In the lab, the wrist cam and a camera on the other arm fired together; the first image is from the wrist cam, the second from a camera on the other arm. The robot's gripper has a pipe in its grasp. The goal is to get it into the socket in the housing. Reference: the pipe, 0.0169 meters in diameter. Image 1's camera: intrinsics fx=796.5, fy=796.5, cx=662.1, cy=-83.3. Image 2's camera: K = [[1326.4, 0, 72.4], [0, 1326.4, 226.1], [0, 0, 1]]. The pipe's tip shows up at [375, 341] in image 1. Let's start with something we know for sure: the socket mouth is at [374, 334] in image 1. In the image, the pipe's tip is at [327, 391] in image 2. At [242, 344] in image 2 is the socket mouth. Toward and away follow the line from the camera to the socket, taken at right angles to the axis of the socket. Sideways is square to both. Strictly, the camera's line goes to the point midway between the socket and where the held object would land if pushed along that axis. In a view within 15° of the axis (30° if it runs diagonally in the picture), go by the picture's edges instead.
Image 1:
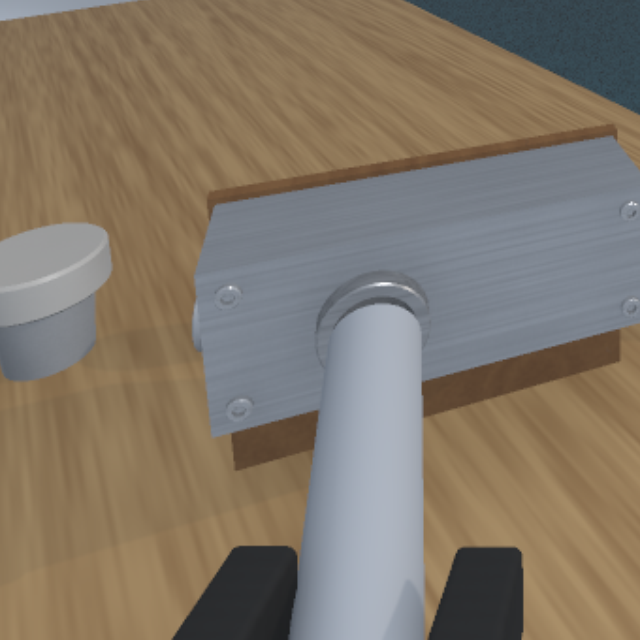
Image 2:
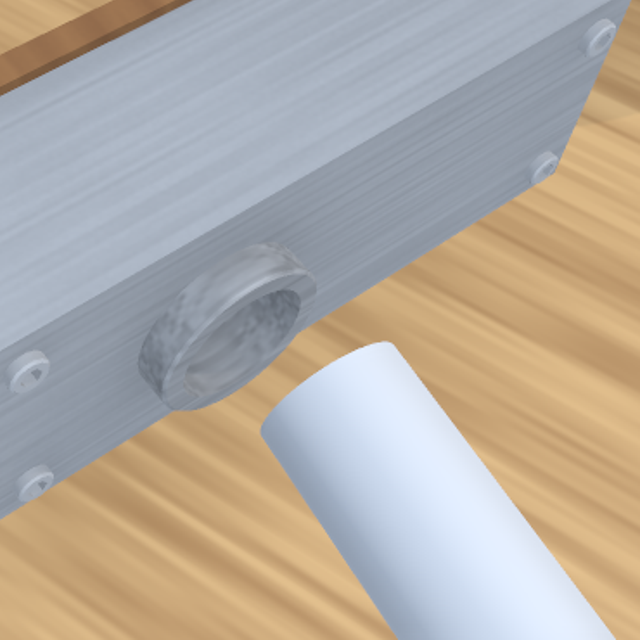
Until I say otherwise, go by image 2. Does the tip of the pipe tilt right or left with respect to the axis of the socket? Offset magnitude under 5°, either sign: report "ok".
right
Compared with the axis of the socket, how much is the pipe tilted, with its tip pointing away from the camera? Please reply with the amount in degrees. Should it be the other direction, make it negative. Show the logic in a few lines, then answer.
If it were straight, the pipe would be seen about 72° from end-on
It's seen about 75° from end-on
Its rear end leans 75 - 72 = 3° farther from the camera, so its tip points closer to the camera
Answer: -3
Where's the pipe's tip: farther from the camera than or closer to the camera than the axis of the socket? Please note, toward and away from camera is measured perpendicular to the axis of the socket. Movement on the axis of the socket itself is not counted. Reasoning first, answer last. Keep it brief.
Image 2: tip at [327, 391], socket at [242, 344]
Image 1: tip at [375, 341], socket at [374, 334]
Let g be the gap along the axis, d the offset away from image 2's camera, and s the offset to the right in image 2
s ≈ 3.4 mm
In image 2 it looks 9.6 mm out along the axis: 0.93 g + 0.37 d = 9.6
In image 1 it looks 1.2 mm out along the axis: 0.57 g + 0.73 d - 0.36 s = 1.2
Solving: g = 13.1 mm, d = -6.9 mm
Answer: closer
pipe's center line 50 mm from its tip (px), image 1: [358, 621]
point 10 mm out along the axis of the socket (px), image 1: [376, 366]
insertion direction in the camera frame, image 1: [-0.37, -0.15, 0.91]
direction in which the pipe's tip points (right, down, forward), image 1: [-0.29, -0.25, 0.92]
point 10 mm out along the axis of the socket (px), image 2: [299, 407]
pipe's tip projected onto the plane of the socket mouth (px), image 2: [249, 307]
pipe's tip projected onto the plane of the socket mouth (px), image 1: [372, 301]
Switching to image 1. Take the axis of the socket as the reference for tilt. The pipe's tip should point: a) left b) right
a
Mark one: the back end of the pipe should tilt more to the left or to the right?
right
